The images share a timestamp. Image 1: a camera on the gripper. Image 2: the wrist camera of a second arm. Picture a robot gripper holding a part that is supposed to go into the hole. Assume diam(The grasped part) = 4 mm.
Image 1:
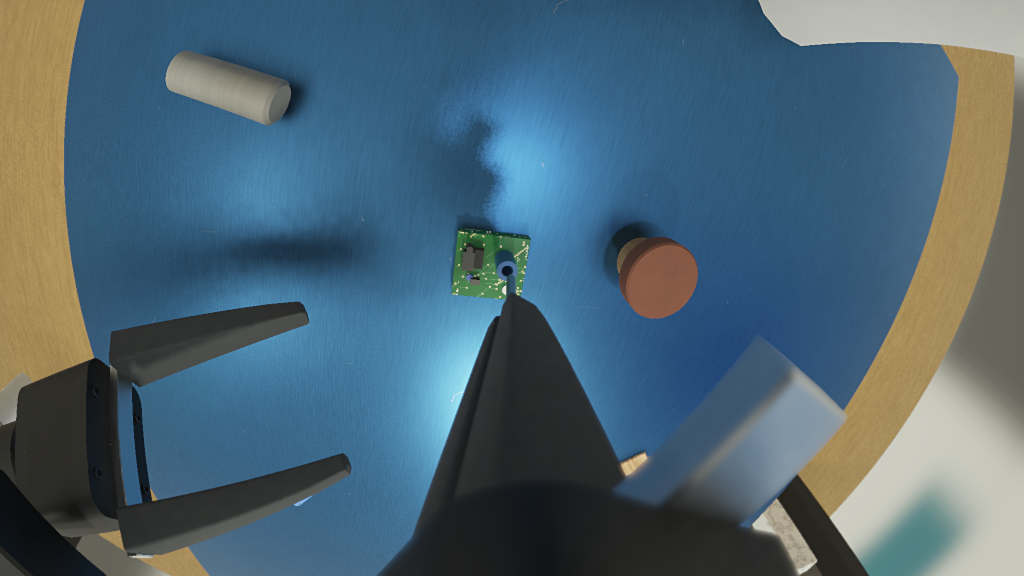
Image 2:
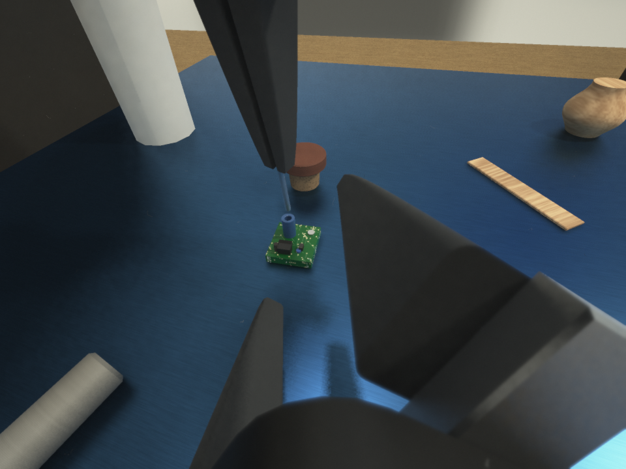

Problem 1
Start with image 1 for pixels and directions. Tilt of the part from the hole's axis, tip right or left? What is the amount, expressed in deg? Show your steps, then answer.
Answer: Tip at (511, 278)
10 mm back along its center line: (511, 287)
If it were straight, that would be at (513, 288)
The difference has a component of 2.2 px left
At about 2.42 px/mm, that's 2.2 / 2.42 = 0.9 mm
Its tail end leans asin(0.9 / 10) = 5° that way, so its tip points right
Final answer: Right, 5°
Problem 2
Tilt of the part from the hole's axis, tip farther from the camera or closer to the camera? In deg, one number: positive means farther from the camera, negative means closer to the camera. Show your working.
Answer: Tip at (511, 278)
10 mm back along its center line: (511, 287)
If it were straight, that would be at (513, 288)
The difference has a component of 1.5 px closer to the camera
At about 2.21 px/mm, that's 1.5 / 2.21 = 0.7 mm
Its tail end leans asin(0.7 / 10) = 4° that way, so its tip points farther from the camera
Final answer: 4
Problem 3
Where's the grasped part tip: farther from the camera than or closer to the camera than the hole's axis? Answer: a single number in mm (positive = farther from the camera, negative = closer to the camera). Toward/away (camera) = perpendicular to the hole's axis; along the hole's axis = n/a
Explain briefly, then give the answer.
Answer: Image 1: tip at (511, 278), hole at (507, 271)
Image 2: tip at (288, 209), hole at (287, 217)
Let g be the gap along the axis, d the offset away from image 1's camera, and s the offset to the right in image 1
s ≈ 0.7 mm
In image 1 it looks 3.6 mm out along the axis: 0.37 g + 0.93 d = 3.6
In image 2 it looks 6.1 mm out along the axis: 0.74 g + 0.03 d + 0.67 s = 6.1
Solving: g = 7.6 mm, d = 0.9 mm
Final answer: 0.9
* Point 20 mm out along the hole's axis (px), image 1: (512, 288)
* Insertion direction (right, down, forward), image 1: [-0.10, -0.41, 0.91]
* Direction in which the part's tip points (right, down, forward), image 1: [0.00, -0.37, 0.93]
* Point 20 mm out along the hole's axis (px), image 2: (285, 196)
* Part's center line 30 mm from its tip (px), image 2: (281, 176)
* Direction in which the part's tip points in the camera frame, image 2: [0.09, 0.63, 0.77]
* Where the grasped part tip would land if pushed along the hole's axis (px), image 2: (289, 217)
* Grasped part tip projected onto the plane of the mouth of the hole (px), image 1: (509, 272)
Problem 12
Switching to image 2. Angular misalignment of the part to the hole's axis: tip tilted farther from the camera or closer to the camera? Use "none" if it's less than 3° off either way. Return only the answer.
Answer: Farther
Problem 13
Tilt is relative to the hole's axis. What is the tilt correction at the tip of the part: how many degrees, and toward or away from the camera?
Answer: 5° toward the camera
